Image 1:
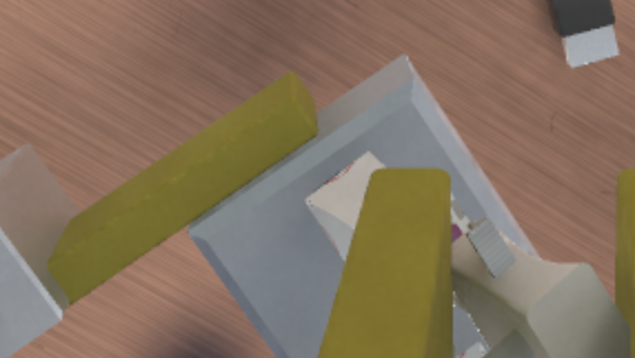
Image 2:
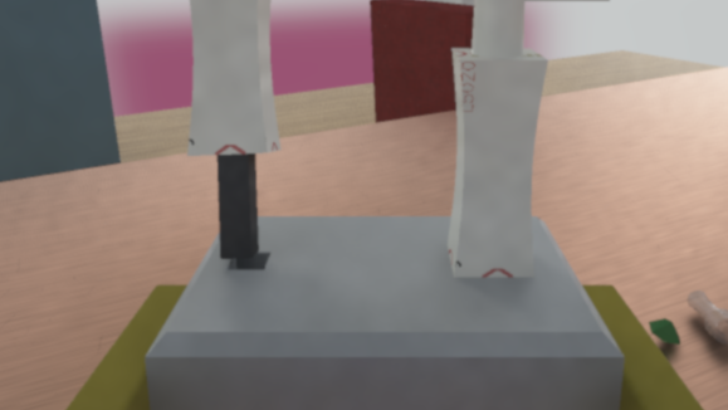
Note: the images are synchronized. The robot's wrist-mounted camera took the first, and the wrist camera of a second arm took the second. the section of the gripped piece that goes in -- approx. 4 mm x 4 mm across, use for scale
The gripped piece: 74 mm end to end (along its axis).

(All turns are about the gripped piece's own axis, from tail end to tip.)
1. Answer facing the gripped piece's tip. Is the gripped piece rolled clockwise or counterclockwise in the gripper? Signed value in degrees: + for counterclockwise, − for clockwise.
-35
